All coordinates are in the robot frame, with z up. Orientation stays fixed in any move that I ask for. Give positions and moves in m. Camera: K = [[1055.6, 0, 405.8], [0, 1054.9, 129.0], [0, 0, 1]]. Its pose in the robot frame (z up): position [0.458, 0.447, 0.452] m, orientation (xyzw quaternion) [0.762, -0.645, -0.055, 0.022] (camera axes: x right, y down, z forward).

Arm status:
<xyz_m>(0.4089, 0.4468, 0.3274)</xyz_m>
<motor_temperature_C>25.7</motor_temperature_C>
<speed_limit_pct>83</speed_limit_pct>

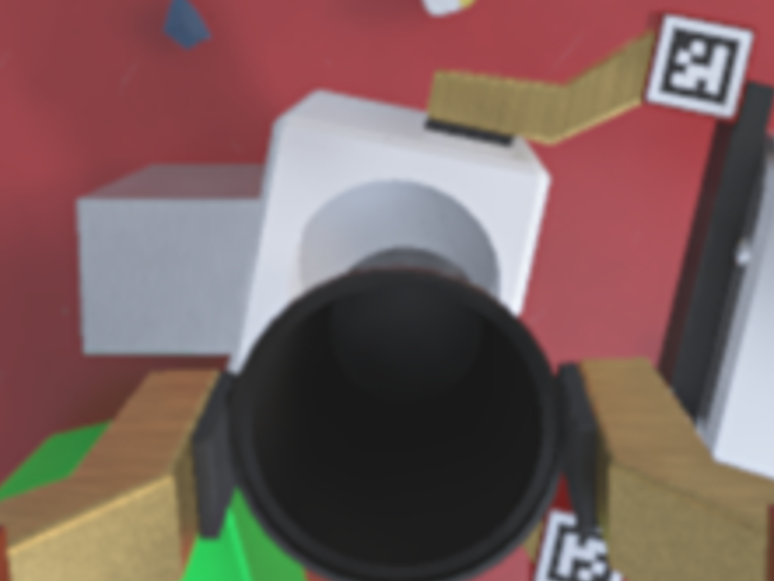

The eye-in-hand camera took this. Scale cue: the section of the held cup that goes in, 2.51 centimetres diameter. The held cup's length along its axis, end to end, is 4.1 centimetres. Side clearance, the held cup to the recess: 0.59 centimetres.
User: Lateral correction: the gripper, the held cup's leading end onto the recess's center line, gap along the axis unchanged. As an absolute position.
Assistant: (0.4096, 0.4495, 0.3275)
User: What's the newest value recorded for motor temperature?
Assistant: 25.7 C
